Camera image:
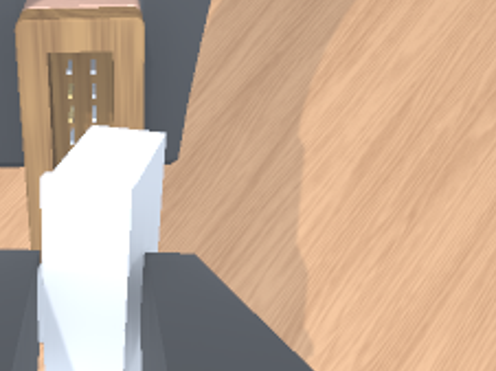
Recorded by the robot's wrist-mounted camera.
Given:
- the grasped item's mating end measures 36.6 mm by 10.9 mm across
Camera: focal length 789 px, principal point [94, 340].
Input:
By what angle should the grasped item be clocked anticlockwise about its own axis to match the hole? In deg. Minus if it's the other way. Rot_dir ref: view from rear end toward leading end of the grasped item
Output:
2.4
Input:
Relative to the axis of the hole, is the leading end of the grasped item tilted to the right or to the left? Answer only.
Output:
Right
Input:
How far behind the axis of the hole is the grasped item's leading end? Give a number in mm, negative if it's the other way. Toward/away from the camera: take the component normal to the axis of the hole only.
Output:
4
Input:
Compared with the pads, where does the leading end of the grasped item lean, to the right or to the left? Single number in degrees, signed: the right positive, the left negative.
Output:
14.9
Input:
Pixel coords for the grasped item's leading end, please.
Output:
[124, 242]
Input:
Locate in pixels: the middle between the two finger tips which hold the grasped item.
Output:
[91, 285]
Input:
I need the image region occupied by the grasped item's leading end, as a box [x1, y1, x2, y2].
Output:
[89, 124, 166, 344]
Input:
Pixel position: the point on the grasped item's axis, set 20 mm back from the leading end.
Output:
[90, 306]
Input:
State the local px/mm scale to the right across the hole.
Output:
5.5
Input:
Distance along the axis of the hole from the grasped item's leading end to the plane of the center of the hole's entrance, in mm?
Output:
27 mm
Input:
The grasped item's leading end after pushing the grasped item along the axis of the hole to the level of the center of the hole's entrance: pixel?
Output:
[120, 178]
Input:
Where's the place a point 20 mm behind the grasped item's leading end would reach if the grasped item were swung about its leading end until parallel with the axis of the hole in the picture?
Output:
[127, 307]
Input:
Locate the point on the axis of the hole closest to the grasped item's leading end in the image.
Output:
[80, 218]
